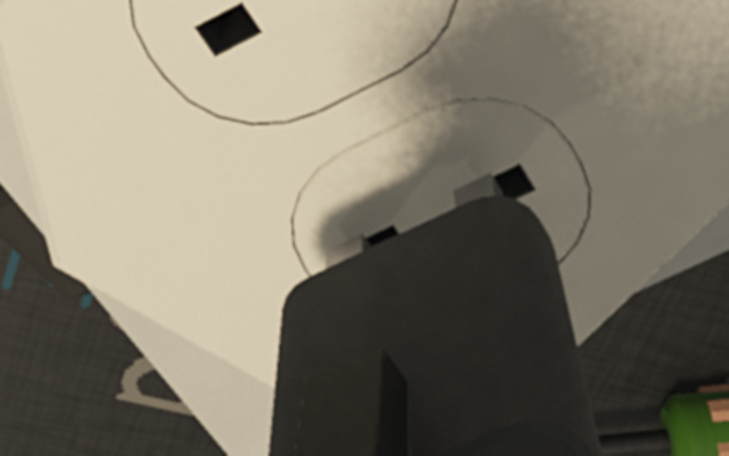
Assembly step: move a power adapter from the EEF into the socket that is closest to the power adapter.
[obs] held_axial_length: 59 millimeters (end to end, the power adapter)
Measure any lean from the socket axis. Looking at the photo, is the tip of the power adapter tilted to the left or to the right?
To the right.
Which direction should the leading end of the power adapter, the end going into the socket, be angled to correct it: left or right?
left
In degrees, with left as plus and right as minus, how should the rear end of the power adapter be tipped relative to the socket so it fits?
-1.8°
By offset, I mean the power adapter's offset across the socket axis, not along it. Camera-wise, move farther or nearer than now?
Farther
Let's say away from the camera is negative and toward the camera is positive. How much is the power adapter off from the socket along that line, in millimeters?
+2.0 mm
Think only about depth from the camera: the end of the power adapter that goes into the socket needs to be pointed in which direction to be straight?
Toward the camera
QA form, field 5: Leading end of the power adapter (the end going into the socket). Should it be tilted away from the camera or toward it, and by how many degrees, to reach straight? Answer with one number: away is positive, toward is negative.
-2.1°
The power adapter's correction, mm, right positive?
4.3 mm
